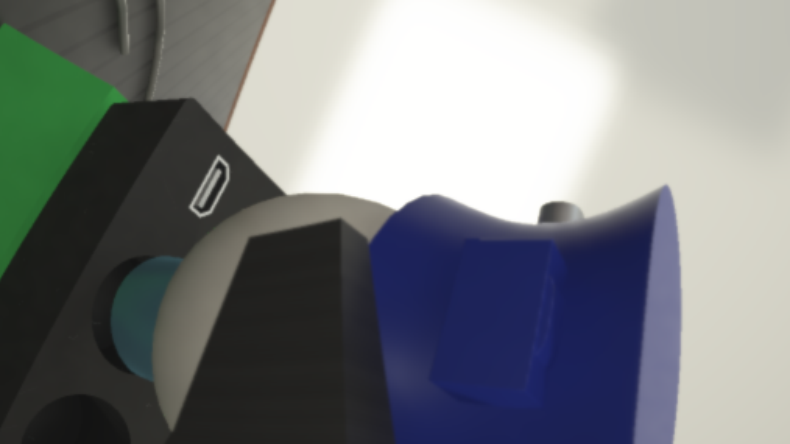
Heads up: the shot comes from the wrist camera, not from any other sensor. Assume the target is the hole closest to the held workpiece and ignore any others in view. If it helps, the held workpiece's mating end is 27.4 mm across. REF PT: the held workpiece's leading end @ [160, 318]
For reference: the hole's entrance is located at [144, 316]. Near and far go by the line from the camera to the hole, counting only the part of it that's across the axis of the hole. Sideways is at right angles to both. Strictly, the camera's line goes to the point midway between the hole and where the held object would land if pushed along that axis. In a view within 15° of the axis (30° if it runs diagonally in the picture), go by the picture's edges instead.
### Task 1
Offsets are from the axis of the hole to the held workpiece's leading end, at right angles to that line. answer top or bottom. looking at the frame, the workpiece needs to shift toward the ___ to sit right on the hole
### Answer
bottom
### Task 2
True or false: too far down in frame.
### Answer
False
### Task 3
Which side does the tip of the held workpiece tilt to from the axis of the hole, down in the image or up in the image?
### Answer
Down
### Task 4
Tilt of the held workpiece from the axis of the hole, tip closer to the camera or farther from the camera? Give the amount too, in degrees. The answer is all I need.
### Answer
3 degrees closer
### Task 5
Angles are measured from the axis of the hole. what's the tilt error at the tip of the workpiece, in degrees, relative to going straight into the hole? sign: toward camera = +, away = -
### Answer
+3°
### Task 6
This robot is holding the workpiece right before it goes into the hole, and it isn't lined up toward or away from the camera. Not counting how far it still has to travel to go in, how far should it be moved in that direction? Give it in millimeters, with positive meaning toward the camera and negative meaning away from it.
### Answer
-4 mm
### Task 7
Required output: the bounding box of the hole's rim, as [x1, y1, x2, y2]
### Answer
[91, 256, 192, 375]
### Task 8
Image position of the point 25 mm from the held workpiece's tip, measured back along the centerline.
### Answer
[245, 341]
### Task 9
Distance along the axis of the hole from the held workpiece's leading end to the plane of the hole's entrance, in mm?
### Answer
11 mm
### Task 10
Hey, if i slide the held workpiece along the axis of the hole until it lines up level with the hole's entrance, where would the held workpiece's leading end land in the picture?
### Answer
[132, 307]
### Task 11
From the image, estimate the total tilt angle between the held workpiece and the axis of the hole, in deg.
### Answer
3
